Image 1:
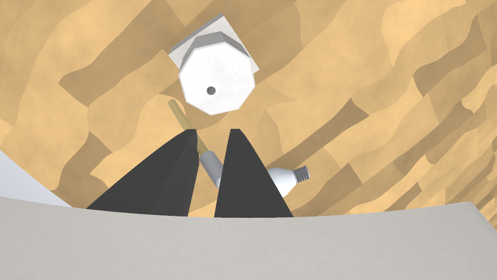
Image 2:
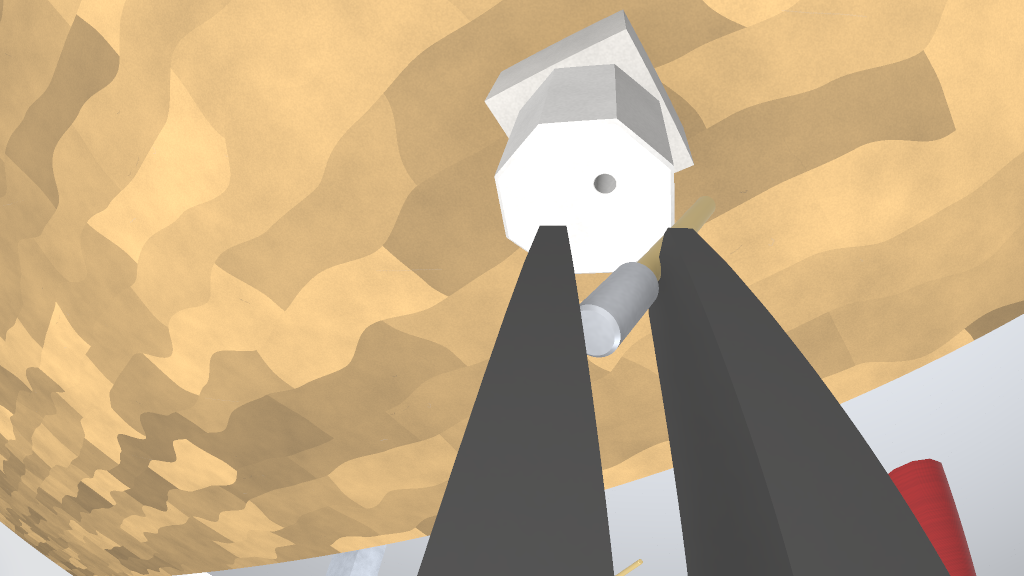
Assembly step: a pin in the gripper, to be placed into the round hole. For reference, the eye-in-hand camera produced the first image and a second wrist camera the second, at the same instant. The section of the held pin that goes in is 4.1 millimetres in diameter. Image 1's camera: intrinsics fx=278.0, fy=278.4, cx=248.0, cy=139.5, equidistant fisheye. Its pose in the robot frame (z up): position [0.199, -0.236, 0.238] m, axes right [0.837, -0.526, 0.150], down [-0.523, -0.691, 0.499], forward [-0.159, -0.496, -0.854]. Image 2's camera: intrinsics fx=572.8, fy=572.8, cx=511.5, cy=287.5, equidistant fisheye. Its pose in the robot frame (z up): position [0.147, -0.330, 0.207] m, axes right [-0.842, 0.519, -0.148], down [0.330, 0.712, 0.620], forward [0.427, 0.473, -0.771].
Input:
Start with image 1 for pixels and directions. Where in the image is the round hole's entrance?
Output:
(211, 90)
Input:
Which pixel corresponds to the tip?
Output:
(171, 102)
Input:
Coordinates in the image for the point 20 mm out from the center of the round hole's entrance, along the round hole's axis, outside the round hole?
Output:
(212, 105)
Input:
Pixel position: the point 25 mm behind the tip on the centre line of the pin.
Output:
(189, 130)
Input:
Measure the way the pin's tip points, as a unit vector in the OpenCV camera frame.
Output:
[-0.51, -0.59, 0.62]
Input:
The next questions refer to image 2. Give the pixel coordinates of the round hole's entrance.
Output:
(605, 184)
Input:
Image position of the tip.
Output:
(706, 205)
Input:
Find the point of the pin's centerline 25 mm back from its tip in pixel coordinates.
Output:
(673, 242)
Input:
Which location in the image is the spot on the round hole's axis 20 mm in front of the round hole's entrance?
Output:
(603, 235)
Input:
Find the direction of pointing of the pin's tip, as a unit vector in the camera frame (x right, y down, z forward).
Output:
[0.51, -0.37, 0.78]
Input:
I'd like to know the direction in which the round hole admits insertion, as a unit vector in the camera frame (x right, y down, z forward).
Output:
[0.15, -0.62, 0.77]
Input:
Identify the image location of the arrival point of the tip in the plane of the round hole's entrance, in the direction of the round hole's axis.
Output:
(701, 187)
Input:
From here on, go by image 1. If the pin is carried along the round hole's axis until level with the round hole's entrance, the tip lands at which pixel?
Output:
(173, 96)
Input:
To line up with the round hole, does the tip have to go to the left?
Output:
No
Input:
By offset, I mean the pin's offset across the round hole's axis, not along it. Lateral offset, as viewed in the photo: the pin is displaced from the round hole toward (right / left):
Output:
Left
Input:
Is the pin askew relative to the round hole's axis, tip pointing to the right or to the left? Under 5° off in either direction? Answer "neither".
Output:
Left
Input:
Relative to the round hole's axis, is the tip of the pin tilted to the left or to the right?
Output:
Left
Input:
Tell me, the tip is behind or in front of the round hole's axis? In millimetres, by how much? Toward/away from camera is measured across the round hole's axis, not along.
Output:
5 mm behind
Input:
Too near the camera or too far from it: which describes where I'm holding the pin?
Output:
Too far from it.
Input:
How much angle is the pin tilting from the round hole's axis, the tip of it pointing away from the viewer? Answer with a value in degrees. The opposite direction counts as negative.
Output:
-7.8
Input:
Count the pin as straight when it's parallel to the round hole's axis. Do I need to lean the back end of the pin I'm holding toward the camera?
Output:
Yes.
